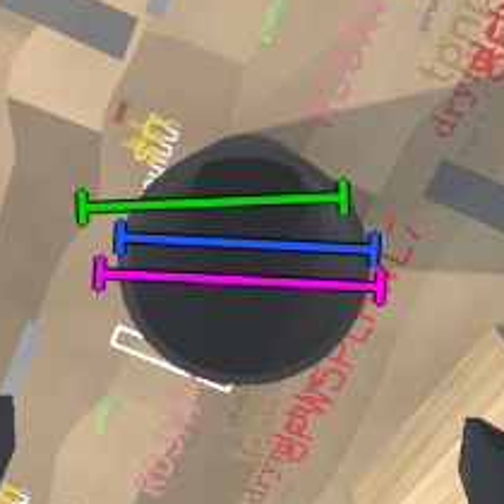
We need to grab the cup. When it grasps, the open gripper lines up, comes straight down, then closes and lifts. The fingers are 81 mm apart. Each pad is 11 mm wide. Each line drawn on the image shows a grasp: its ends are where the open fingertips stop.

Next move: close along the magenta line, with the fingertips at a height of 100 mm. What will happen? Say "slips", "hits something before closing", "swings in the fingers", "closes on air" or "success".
closes on air
